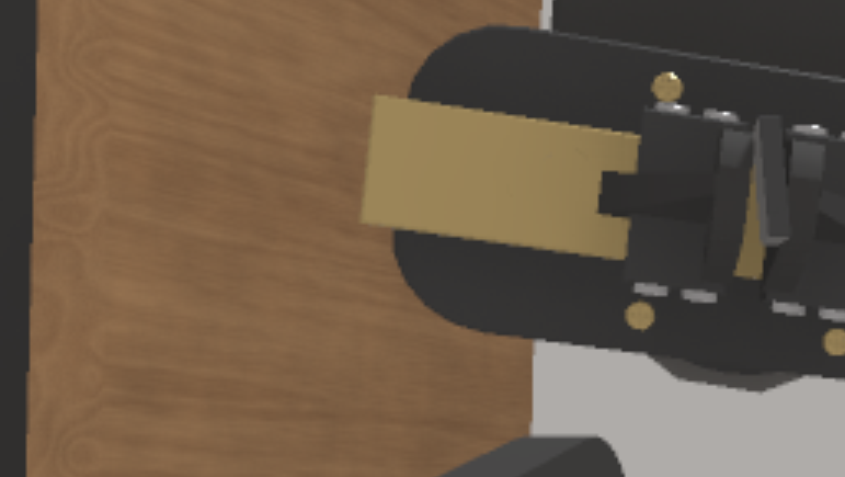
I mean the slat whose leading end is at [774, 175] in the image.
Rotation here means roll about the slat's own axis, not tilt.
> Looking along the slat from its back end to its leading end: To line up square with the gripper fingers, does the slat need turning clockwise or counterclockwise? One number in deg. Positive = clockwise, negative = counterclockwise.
-12

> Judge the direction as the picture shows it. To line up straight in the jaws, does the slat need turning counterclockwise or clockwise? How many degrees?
12° clockwise

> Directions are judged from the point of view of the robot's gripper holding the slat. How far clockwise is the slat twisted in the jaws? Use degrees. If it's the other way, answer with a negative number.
12
